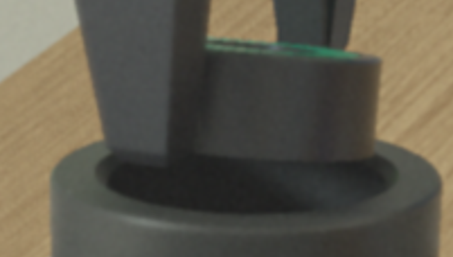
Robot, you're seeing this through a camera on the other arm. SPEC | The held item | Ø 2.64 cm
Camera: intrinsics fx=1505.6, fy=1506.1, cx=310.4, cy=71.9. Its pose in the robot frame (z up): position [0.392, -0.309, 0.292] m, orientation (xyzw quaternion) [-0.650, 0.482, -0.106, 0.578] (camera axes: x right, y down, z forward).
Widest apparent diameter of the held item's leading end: 274 px
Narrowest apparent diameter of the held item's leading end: 30 px
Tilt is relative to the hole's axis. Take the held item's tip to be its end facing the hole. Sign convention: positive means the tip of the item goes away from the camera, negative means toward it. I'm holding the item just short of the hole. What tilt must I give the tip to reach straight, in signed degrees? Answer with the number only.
8
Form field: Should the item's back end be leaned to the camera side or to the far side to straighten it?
The back end should be leaned 8° to the camera side.
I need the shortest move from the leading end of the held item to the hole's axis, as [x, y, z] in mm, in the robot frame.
[-1.2, -2.0, -0.2]
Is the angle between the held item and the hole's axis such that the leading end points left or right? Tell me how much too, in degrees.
Left, 4°
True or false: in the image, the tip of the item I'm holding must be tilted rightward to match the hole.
True
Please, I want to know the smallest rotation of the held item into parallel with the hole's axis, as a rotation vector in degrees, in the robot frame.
[1, -9, -3]
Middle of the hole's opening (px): (247, 169)
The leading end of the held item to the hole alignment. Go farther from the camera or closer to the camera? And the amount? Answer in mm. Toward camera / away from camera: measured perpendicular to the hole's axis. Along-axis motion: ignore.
Closer, 2.2 mm
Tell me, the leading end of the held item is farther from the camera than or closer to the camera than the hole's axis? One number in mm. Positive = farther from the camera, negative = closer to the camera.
2.2
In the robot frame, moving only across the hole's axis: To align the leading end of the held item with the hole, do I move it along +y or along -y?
-y
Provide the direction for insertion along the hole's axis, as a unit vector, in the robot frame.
[-0.36, 0.28, -0.89]
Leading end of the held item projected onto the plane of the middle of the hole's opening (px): (238, 163)
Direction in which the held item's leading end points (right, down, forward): [-0.09, 0.99, 0.06]
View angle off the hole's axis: 74°
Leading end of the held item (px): (238, 140)
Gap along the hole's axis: 2.3 mm
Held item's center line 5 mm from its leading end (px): (242, 89)
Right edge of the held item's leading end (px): (373, 151)
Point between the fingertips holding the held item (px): (242, 104)
